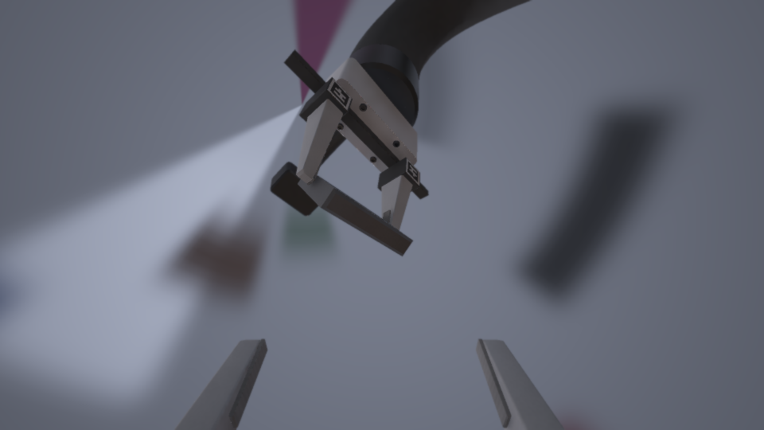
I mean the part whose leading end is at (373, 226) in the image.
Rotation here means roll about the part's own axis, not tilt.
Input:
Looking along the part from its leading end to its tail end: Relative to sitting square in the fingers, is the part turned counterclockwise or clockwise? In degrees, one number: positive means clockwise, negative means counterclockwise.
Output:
-6

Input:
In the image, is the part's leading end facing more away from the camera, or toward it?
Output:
toward
